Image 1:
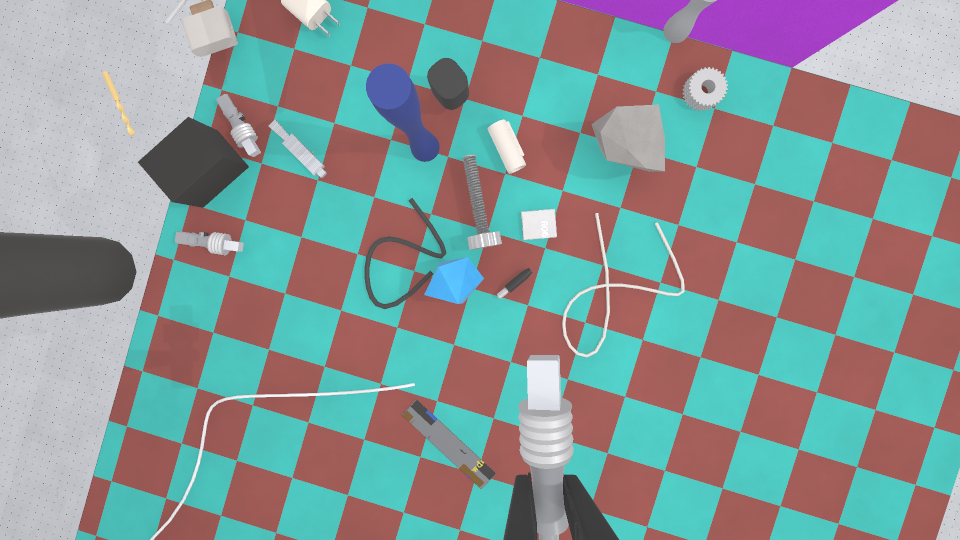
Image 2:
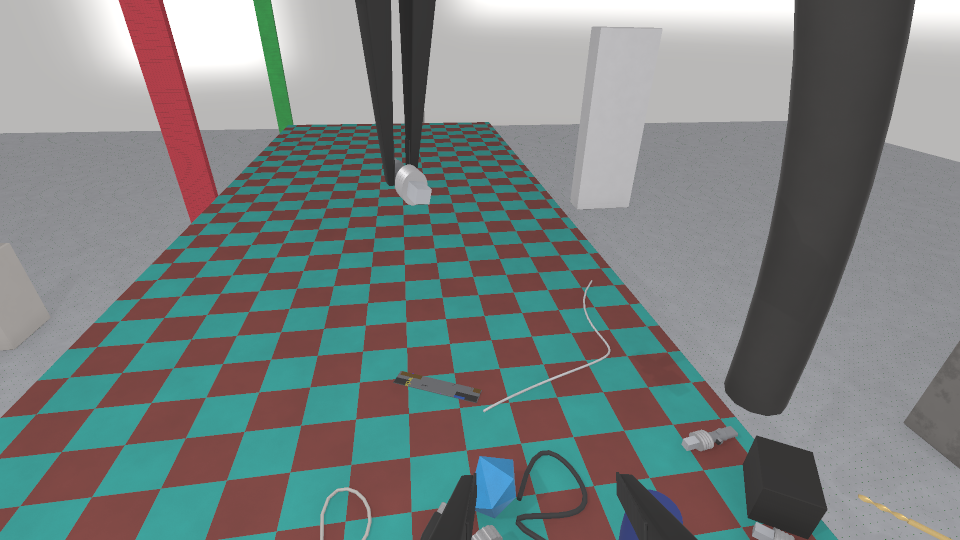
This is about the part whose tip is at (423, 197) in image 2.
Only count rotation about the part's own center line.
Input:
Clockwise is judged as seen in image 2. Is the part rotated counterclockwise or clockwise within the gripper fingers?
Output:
Clockwise
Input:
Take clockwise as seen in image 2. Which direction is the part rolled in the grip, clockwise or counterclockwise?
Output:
Clockwise
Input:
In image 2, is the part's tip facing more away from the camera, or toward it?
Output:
Toward
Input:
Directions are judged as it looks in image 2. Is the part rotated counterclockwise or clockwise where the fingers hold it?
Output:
Clockwise
